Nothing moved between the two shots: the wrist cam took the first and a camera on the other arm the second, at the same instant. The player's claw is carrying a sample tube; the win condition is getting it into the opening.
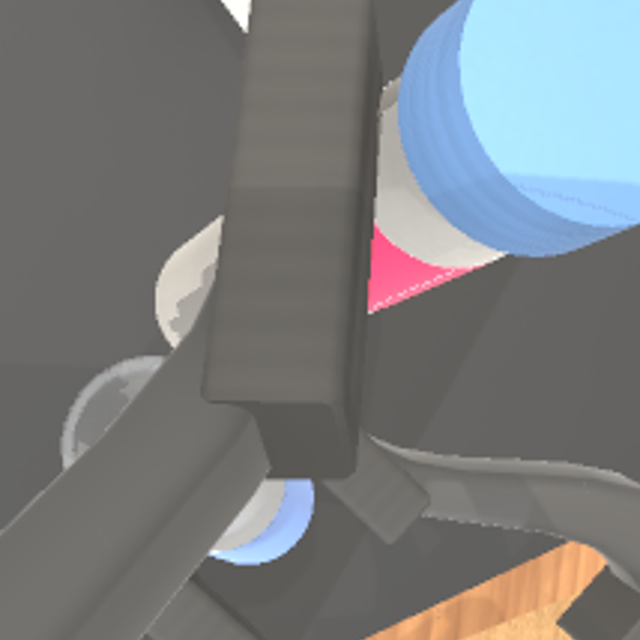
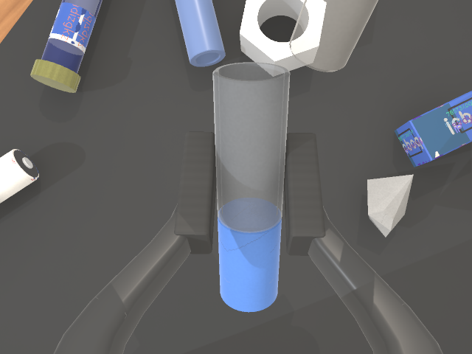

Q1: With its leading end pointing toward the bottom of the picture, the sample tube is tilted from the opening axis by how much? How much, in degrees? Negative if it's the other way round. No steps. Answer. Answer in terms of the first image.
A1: -2
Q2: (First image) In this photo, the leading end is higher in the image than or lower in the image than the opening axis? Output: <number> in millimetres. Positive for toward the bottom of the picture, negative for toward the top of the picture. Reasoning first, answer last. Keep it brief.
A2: Leading end at [221, 302], opening at [147, 441]
Gap along the axis ≈ 2.9 mm
Pushed straight in, it lands at [225, 307]
Its miss has a component of 133.6 px toward the top of the picture
Scale that way ≈ 9.05 px/mm
Offset = 133.6 / 9.05 = 14.8 mm
Answer: -14.8
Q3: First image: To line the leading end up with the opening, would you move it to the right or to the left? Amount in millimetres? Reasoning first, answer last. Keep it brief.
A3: Leading end at [221, 302], opening at [147, 441]
Gap along the axis ≈ 2.9 mm
Pushed straight in, it lands at [225, 307]
Its miss has a component of 70.9 px to the right
Scale that way ≈ 9.08 px/mm
Offset = 70.9 / 9.08 = 7.8 mm
Answer: 7.8 mm left
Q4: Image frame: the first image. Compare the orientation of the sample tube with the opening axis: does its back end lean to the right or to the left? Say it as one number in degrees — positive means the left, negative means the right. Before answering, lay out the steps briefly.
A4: Leading end at [221, 302]
50 mm back along its center line: [370, 214]
If it were straight, that would be at [113, 176]
The difference has a component of 250.1 px to the right
At about 12.26 px/mm, that's 250.1 / 12.26 = 20.4 mm
Its back end leans asin(20.4 / 50) = 24° that way, so its leading end points to the left
Answer: -24
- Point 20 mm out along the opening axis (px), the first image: [102, 416]
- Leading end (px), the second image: [316, 55]
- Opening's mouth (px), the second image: [251, 71]
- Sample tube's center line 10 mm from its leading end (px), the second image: [332, 18]
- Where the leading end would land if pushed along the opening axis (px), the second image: [315, 67]
